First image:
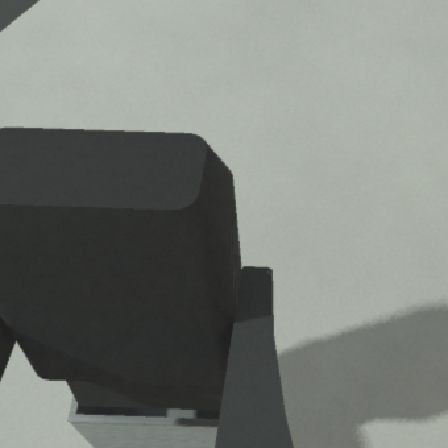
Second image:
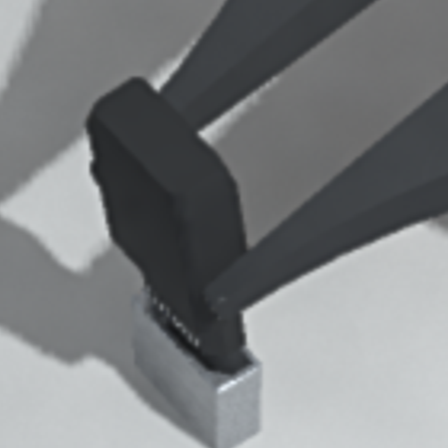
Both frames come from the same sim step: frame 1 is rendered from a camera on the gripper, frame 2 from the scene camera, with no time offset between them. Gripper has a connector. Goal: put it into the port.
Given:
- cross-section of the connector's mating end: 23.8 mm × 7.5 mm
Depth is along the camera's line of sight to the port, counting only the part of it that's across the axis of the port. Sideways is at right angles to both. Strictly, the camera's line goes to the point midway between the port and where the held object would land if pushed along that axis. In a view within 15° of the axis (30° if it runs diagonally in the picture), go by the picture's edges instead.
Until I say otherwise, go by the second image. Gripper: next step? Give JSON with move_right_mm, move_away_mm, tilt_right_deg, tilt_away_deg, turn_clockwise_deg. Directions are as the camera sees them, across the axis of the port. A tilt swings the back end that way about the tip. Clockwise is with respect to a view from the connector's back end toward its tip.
{"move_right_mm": 0.9, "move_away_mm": -1.2, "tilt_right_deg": 5, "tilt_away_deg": 3, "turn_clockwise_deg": 0}
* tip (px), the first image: (158, 386)
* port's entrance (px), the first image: (152, 392)
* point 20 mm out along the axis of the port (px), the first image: (129, 349)
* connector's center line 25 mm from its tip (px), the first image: (132, 307)
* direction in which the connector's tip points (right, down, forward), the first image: [-0.02, 0.70, 0.71]
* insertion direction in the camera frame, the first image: [-0.01, 0.62, 0.79]
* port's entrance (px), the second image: (195, 329)
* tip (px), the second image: (190, 312)
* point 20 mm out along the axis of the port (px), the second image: (194, 261)
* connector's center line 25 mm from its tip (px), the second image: (175, 233)
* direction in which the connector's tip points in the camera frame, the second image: [0.16, 0.57, 0.81]
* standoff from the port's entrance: 3.5 mm
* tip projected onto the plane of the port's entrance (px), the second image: (190, 324)
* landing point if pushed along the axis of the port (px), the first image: (161, 393)
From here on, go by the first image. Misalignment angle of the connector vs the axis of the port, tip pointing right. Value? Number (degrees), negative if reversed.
-4
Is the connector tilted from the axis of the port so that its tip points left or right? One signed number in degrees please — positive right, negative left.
-4
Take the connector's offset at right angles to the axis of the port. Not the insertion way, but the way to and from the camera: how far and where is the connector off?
0.9 mm too close to the camera
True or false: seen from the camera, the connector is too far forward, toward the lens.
True
